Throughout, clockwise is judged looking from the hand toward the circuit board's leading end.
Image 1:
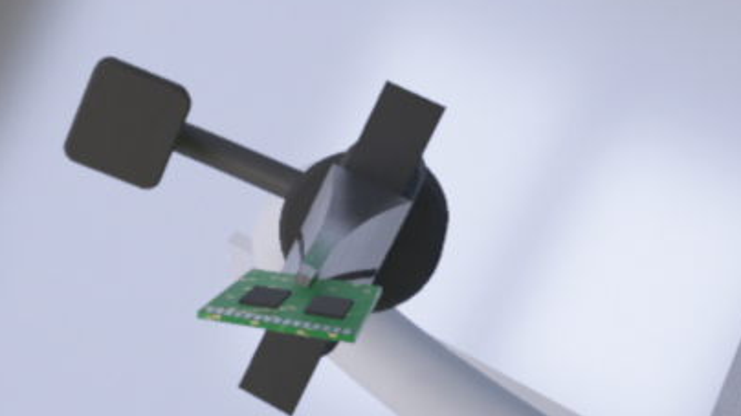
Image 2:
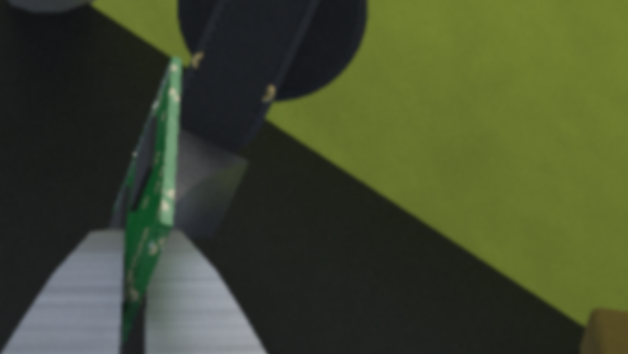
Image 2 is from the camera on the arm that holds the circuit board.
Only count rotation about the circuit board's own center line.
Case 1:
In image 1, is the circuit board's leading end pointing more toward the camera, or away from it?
toward

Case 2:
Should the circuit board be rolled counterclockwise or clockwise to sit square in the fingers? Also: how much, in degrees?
counterclockwise, 20°
